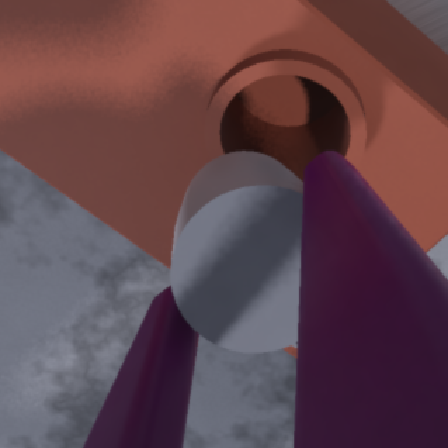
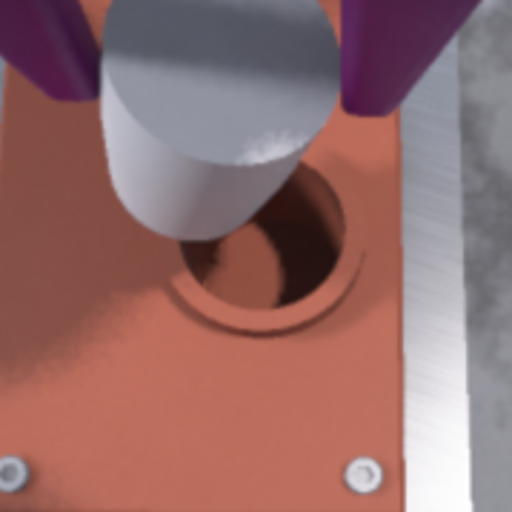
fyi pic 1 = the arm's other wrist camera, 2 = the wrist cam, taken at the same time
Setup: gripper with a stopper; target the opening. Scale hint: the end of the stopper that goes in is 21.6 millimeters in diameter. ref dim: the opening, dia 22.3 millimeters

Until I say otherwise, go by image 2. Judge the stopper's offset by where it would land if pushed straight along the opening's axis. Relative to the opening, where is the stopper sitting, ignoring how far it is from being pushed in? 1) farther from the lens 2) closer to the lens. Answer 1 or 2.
1

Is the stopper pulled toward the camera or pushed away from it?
pushed

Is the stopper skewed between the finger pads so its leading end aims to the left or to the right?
left

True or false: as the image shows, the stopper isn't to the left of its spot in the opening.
False

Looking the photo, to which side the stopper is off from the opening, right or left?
Left
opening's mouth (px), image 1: (285, 134)
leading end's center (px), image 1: (243, 208)
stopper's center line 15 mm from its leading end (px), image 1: (252, 242)
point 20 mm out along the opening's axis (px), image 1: (281, 195)
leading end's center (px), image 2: (189, 167)
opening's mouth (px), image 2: (262, 230)
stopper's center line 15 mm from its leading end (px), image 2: (208, 105)
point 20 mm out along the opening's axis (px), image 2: (249, 168)
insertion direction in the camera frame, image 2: [0.02, 0.22, 0.98]
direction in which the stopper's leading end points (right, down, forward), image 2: [-0.25, 0.24, 0.94]
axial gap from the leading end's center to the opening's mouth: 16 mm
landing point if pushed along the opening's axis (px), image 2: (206, 218)
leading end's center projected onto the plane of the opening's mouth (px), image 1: (249, 157)

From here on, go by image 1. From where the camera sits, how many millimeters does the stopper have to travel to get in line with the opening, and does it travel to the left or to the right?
6 mm, to the right

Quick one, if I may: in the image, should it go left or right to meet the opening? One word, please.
right

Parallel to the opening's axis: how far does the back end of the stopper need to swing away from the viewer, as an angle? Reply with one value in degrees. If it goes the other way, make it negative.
+14

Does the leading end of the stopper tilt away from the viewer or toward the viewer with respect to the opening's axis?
away
